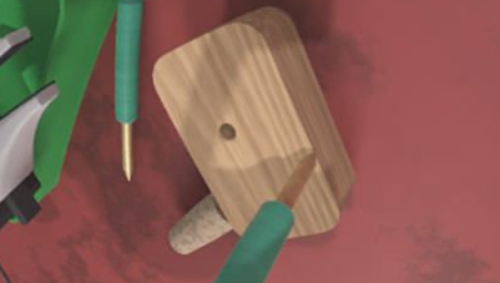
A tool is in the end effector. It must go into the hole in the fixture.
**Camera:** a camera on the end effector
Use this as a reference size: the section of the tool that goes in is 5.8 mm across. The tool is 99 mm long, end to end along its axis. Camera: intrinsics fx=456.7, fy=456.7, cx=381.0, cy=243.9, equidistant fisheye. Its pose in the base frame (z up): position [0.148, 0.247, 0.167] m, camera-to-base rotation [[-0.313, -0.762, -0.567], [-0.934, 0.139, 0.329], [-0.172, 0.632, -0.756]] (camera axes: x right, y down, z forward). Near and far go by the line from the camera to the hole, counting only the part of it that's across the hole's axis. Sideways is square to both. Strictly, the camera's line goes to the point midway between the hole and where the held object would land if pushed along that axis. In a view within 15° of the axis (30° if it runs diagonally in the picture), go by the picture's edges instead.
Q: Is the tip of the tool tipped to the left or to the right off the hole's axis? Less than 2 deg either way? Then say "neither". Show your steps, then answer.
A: Tip at [315, 152]
50 mm back along its center line: [262, 240]
If it were straight, that would be at [262, 240]
The difference has a component of 0.0 px to the right
At about 3.63 px/mm, that's 0.0 / 3.63 = 0.0 mm
Its rear end leans asin(0.0 / 50) = 0° that way
Answer: neither

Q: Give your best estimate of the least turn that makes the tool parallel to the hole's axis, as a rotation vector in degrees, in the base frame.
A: [0, 0, 0]

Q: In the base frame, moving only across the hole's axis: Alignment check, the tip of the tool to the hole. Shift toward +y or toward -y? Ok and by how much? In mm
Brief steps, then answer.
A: Move to the right ≈ -30.3 mm, along [-0.87, -0.50, 0.00]
Move away from the viewer ≈ 19.6 mm, along [-0.50, 0.87, 0.00]
y: -30.3 × -0.5 + 19.6 × 0.87 = 32.2 mm
Answer: 32.2 mm +y

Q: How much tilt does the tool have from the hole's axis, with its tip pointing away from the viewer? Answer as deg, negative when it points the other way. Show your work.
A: If it were straight, the tool would be seen about 34° from end-on
It's seen about 34° from end-on
Its rear end leans 34 - 34 = 0°
Answer: 0

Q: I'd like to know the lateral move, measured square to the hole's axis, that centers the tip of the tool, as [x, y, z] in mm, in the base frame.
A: [16.4, 32.1, 0.0]

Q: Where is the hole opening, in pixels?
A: [226, 132]

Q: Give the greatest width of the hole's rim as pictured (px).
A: 18

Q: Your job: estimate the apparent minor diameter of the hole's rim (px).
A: 15

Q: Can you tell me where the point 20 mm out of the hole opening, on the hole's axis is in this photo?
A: [201, 158]

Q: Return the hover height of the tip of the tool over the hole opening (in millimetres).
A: 2.3

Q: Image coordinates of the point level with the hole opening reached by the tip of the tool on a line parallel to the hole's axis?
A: [316, 149]
